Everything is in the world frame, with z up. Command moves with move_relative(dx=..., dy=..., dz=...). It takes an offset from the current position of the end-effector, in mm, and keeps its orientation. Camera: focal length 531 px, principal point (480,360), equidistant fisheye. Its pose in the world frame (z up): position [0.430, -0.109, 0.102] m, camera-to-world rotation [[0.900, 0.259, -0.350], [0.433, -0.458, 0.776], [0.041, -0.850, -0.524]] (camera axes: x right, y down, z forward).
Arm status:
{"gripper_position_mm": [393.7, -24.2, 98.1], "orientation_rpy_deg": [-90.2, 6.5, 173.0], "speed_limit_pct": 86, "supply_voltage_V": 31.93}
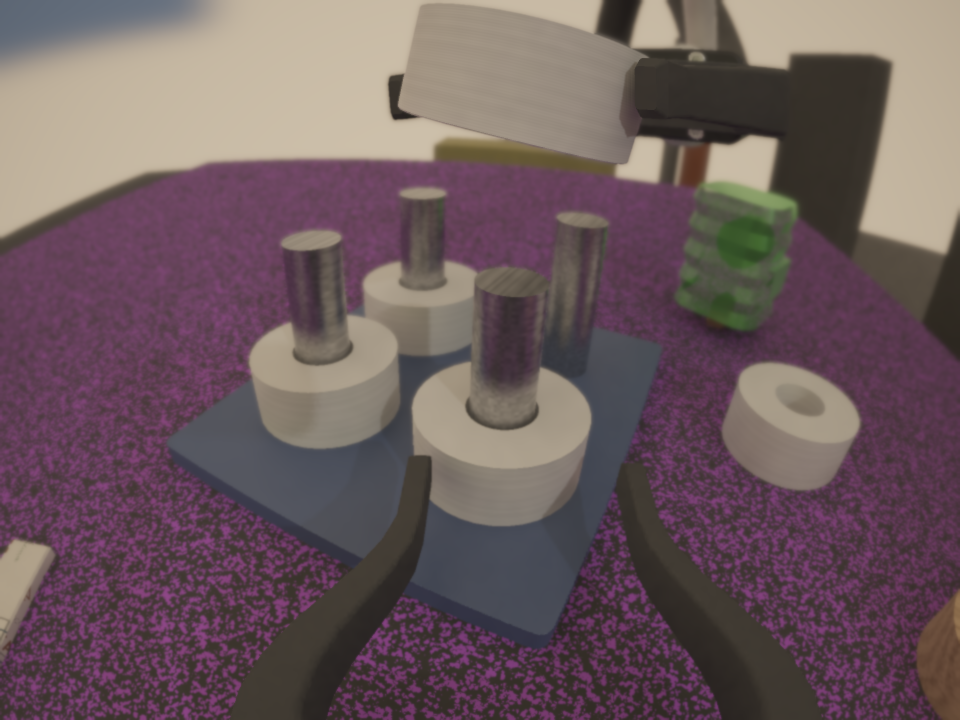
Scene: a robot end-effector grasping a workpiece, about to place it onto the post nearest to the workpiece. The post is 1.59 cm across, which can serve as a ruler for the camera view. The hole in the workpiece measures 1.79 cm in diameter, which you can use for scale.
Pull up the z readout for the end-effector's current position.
98.1 mm
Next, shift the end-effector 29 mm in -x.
move_relative(dx=-29.0, dy=0.0, dz=0.0)
